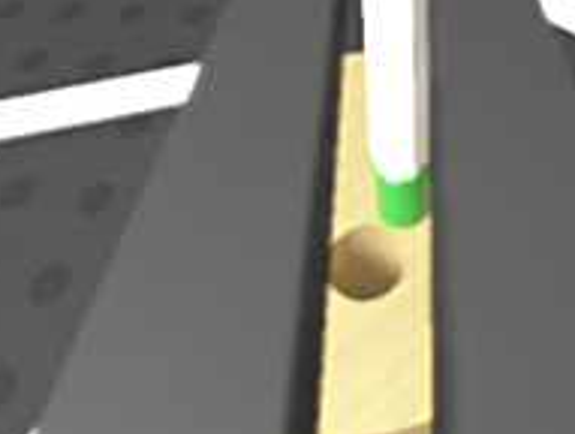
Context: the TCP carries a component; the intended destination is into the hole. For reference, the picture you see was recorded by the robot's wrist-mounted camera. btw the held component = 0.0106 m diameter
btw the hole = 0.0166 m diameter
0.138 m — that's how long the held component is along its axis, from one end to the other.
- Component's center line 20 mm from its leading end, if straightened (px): (391, 137)
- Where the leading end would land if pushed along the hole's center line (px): (410, 259)
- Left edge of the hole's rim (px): (325, 270)
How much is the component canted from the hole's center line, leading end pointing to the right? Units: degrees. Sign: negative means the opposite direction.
-5
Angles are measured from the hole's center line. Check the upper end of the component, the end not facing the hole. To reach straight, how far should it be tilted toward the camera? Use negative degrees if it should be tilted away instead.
4°
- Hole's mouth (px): (366, 261)
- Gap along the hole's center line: 15.7 mm
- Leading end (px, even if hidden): (402, 209)
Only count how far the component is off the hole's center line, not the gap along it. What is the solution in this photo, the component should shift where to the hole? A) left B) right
A
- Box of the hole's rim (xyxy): [325, 223, 407, 302]
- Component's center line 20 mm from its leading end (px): (400, 129)
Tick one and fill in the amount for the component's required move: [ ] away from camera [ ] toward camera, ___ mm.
Away from camera, 1.8 mm
